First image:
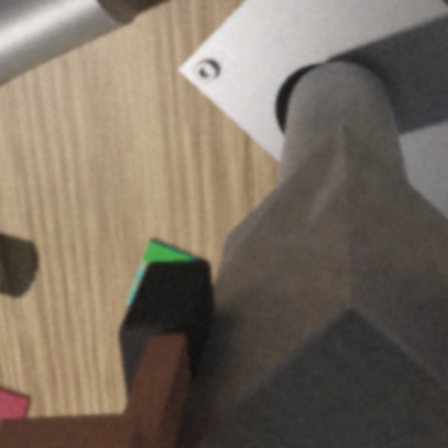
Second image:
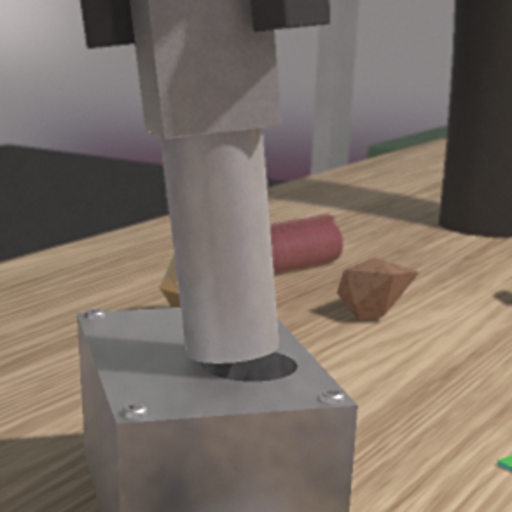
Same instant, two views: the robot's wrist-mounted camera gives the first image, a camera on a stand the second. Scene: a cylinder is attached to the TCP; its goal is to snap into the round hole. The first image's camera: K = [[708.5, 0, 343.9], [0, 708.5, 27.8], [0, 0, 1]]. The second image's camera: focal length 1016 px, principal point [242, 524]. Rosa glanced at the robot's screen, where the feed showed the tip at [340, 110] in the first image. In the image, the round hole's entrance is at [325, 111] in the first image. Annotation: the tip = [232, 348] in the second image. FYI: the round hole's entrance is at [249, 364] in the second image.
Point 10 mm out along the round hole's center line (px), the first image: [320, 126]
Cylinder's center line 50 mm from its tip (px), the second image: [214, 170]
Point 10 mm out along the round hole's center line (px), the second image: [250, 331]
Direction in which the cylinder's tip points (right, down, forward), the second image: [0.09, 0.90, 0.43]
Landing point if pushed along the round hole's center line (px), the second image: [232, 363]
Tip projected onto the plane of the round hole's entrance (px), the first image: [341, 104]

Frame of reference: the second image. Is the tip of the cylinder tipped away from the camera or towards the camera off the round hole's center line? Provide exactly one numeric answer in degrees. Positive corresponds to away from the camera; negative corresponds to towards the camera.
-3

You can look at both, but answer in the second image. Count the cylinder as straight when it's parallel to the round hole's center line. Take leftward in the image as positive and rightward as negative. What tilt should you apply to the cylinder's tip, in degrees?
7°

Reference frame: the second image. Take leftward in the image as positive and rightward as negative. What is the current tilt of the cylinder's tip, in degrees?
-7°
